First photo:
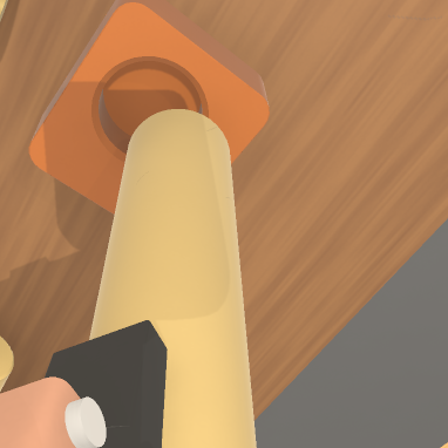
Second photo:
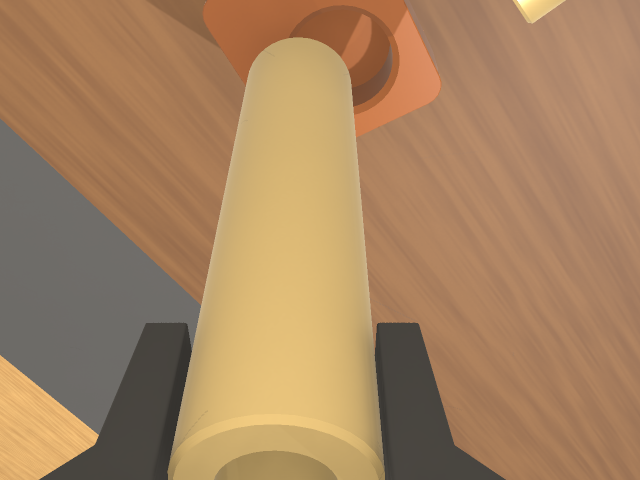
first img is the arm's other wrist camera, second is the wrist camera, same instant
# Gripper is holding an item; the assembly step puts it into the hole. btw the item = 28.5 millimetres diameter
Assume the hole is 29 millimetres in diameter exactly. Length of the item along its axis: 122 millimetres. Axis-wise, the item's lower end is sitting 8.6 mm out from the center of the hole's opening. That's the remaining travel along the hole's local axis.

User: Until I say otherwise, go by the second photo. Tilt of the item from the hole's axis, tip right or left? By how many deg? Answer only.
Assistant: 1.5° left

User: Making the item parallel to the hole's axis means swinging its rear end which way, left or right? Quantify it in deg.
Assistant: 1.5° left

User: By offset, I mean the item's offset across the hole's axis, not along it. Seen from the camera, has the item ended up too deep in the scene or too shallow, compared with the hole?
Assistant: Too deep

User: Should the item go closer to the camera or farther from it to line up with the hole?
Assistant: Closer
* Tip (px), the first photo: (178, 159)
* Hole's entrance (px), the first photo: (150, 115)
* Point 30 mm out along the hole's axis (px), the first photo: (144, 165)
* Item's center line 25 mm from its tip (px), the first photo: (176, 202)
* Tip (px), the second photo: (299, 88)
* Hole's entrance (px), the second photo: (341, 63)
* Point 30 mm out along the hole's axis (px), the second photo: (340, 112)
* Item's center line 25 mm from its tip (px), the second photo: (296, 132)
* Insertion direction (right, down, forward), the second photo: [0.03, -0.61, 0.80]
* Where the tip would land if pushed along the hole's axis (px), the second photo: (300, 75)
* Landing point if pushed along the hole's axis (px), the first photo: (179, 145)

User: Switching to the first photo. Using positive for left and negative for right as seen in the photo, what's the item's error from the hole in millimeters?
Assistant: -8.7 mm

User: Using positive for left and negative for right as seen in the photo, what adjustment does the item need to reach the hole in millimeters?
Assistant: +8.7 mm
